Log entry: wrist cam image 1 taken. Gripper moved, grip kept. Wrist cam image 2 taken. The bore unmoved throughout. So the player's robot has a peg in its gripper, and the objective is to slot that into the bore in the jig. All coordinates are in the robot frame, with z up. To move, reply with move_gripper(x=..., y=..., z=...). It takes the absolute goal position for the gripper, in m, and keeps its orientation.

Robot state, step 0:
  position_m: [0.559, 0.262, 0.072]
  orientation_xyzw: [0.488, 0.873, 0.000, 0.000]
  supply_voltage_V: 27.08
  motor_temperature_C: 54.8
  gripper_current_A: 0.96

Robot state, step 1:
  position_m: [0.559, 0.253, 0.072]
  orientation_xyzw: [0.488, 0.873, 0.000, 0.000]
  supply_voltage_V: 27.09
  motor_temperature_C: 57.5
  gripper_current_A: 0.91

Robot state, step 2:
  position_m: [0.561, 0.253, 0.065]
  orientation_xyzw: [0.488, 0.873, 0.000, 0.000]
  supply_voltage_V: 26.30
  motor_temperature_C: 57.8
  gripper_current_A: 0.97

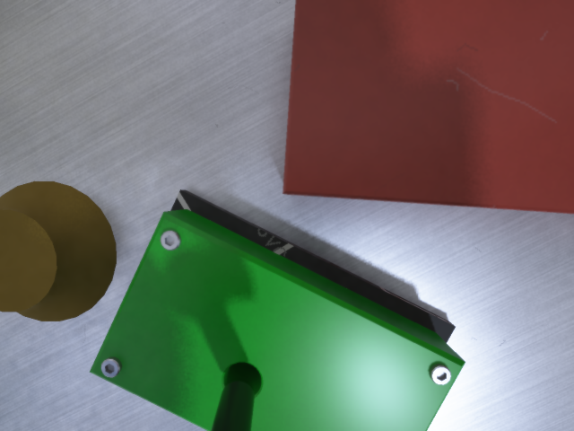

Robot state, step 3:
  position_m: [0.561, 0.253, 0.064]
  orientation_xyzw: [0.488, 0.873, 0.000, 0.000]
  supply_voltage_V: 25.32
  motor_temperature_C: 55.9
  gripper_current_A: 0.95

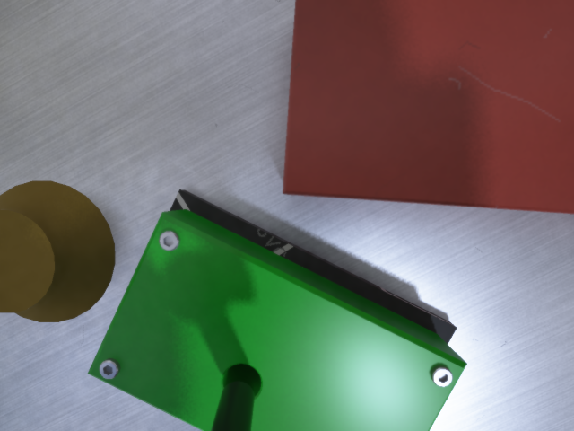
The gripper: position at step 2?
[0.561, 0.253, 0.065]

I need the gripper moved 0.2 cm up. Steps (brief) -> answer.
Now at [0.561, 0.253, 0.064]
Move by [0.000, 0.000, 0.002]
x: 0.561 + 0.000 = 0.561
y: 0.253 + 0.000 = 0.253
z: 0.064 + 0.002 = 0.066
Answer: move_gripper(x=0.561, y=0.253, z=0.066)
